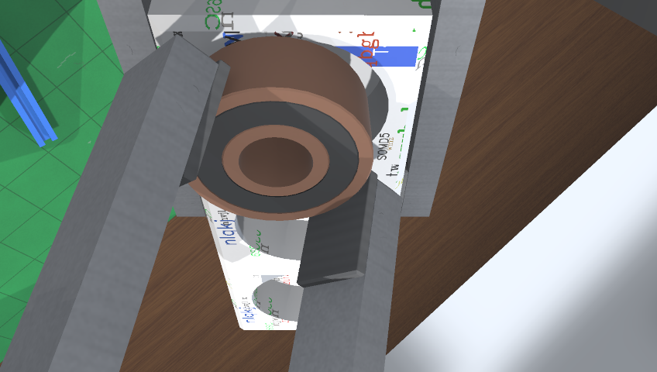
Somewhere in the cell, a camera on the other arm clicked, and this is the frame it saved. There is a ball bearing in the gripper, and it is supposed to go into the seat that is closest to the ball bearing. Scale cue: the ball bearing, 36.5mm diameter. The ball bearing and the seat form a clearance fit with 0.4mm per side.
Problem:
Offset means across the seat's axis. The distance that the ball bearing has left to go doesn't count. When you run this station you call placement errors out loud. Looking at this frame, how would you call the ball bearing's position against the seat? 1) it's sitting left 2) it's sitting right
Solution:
1

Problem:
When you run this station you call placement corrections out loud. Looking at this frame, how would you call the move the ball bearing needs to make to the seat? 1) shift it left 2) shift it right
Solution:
2

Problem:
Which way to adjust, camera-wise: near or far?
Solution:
Far.

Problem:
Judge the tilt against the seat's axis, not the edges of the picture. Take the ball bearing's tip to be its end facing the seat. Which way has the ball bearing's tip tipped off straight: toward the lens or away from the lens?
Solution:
Away from the lens, by 4°.
